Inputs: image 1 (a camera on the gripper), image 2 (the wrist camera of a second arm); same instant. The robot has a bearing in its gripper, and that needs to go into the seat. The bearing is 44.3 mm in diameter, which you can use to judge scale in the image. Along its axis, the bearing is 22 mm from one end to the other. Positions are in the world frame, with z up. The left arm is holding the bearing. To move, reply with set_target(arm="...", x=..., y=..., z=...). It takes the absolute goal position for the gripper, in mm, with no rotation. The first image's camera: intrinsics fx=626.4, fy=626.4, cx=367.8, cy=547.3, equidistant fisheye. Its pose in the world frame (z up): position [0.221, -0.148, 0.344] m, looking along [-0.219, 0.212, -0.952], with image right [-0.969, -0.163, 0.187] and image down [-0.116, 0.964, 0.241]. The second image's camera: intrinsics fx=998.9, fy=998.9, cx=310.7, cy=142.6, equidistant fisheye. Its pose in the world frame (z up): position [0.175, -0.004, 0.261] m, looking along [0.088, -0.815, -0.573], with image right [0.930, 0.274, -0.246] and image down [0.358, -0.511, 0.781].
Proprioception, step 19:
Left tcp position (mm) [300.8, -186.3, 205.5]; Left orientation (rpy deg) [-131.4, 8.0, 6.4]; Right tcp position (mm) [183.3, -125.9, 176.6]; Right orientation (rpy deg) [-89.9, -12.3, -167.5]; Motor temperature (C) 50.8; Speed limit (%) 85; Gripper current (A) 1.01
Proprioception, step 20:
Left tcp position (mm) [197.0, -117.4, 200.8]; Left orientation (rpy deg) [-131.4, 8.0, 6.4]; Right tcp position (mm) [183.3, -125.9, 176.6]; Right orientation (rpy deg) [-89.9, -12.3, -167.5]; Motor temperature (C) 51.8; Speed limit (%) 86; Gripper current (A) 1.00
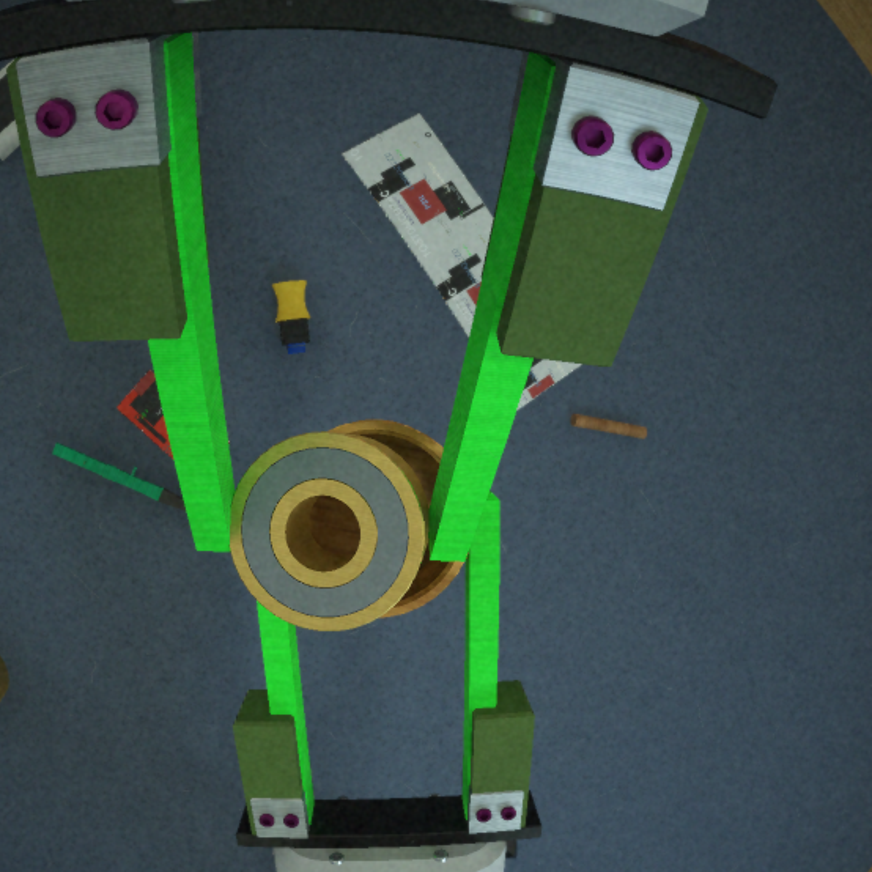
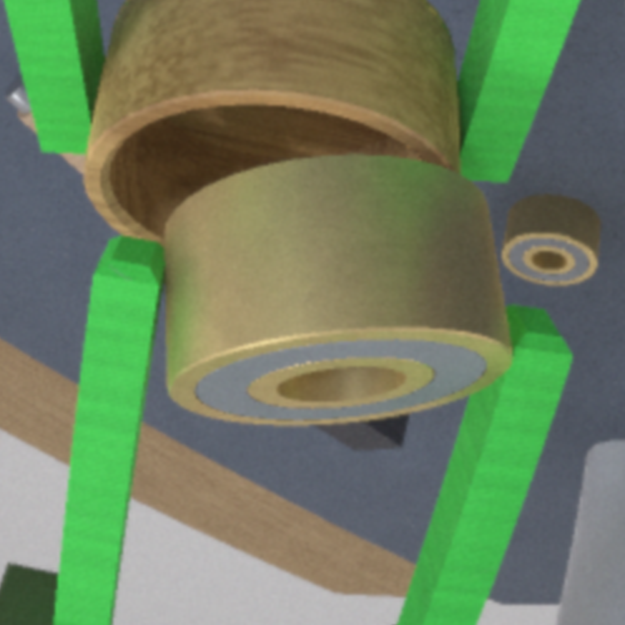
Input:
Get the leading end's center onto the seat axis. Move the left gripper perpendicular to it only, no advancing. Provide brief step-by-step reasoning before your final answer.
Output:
Now at [197.0, -117.4, 200.8]
Move by [-7.8, -0.8, 1.6]
x: 197.0 - 7.8 = 189.2
y: -117.4 - 0.8 = -118.2
z: 200.8 + 1.6 = 202.4
So: set_target(arm="left", x=189.2, y=-118.2, z=202.4)

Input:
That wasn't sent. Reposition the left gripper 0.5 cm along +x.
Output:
set_target(arm="left", x=202.0, y=-117.4, z=200.8)

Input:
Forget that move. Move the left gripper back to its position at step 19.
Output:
set_target(arm="left", x=300.8, y=-186.3, z=205.5)
